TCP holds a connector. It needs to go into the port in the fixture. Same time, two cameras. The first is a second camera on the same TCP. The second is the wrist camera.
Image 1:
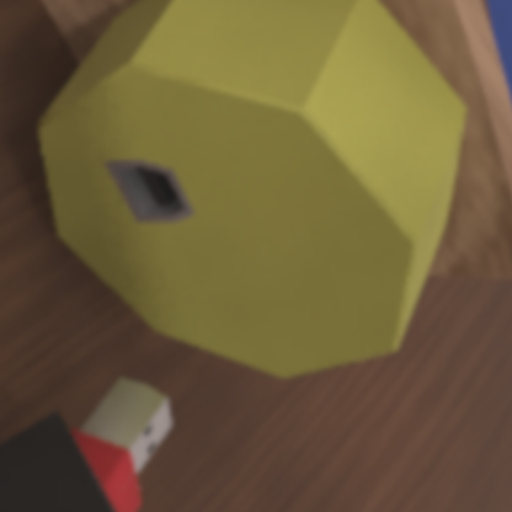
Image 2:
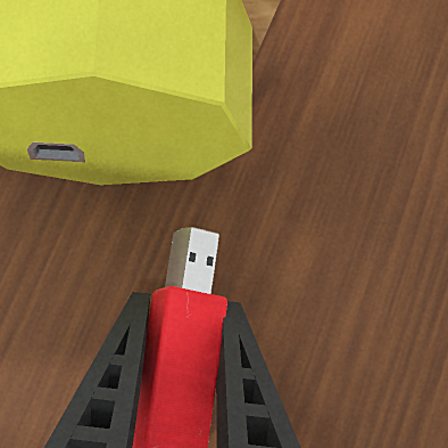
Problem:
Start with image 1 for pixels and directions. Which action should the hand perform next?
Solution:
Tilt the connector's tail end 5 degrees to the right and 5 degrees away from the viewer, pivoting on its tip. Roll it 13 degrees anticlockwise, as seen from its tail end. Shift the connector 14 mm to the left and 25 mm toward the viewer. Then slide it straight in.
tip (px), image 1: (147, 403)
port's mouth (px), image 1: (151, 191)
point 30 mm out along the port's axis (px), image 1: (36, 371)
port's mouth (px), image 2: (55, 152)
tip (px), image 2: (198, 232)
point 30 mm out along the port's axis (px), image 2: (42, 313)
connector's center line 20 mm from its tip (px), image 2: (183, 336)
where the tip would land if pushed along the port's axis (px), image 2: (200, 172)
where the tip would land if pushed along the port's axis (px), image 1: (185, 337)
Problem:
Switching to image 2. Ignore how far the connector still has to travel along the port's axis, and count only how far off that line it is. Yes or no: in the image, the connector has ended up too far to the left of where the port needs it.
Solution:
No
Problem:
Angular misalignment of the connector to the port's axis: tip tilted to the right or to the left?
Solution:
right
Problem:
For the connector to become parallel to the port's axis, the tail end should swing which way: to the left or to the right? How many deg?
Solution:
7 degrees right
